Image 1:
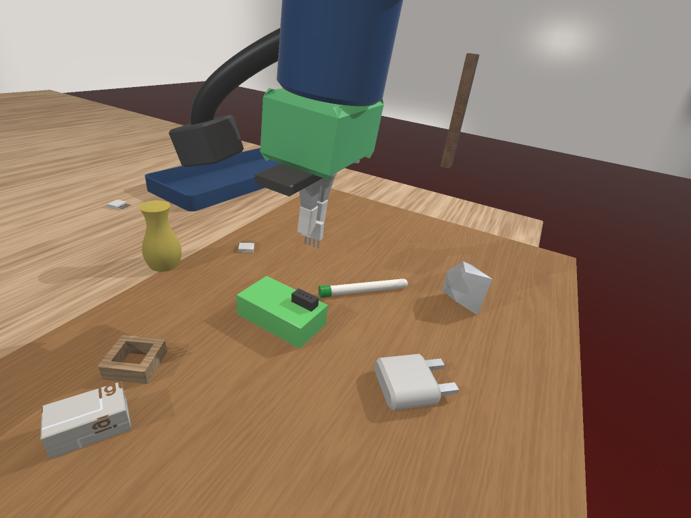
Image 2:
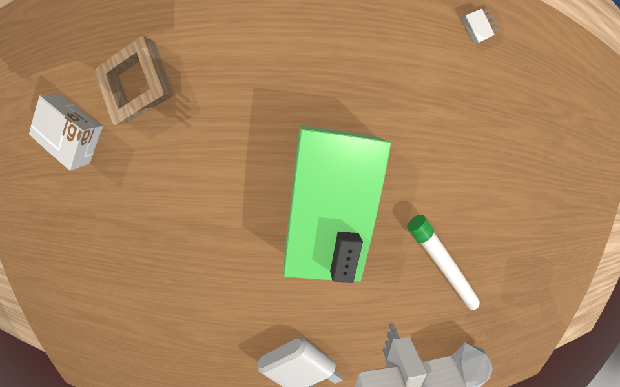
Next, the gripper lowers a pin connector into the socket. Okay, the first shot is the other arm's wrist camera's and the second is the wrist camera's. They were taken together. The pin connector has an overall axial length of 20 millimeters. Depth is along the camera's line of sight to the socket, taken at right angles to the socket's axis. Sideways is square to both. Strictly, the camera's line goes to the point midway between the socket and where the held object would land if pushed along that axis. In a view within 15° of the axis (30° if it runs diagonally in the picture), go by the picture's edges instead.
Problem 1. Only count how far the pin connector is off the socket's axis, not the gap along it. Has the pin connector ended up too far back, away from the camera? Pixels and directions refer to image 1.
Yes
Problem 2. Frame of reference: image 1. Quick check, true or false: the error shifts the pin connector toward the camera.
False
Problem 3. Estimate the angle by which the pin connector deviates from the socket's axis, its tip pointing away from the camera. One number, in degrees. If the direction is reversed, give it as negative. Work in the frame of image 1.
0
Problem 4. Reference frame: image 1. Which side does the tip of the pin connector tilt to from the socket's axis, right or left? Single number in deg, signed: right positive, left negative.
0
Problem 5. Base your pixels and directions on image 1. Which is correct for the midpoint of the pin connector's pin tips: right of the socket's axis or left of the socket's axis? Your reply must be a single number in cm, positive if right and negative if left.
0.24
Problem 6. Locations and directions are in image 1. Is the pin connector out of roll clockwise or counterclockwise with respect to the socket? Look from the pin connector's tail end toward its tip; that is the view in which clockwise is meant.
counterclockwise
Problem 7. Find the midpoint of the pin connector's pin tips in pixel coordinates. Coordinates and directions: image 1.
(311, 246)
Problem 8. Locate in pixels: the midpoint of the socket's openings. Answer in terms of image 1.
(305, 295)
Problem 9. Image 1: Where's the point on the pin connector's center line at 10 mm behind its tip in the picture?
(312, 233)
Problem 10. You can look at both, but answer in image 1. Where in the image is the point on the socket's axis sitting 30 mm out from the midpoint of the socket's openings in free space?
(307, 262)
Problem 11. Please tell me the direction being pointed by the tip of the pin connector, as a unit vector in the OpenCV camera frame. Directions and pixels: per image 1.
[-0.10, 0.85, 0.52]
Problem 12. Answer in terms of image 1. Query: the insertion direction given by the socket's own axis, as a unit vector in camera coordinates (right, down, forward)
[-0.10, 0.85, 0.52]
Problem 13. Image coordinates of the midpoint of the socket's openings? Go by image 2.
(347, 262)
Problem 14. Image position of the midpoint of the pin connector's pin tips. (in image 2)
(387, 337)
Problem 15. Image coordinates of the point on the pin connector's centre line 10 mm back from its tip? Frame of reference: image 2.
(397, 363)
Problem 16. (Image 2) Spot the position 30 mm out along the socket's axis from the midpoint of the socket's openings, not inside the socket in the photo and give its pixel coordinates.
(364, 311)
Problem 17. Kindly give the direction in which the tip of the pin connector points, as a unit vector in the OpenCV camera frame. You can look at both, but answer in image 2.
[-0.07, -0.30, 0.95]
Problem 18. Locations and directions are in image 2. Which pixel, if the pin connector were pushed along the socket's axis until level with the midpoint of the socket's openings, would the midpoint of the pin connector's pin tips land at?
(358, 263)
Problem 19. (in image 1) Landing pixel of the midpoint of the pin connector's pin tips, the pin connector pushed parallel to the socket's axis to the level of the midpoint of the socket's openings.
(308, 292)
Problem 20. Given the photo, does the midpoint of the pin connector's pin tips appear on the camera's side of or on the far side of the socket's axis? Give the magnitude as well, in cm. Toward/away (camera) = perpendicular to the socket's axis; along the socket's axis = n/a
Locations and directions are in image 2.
0.20 cm to the far side
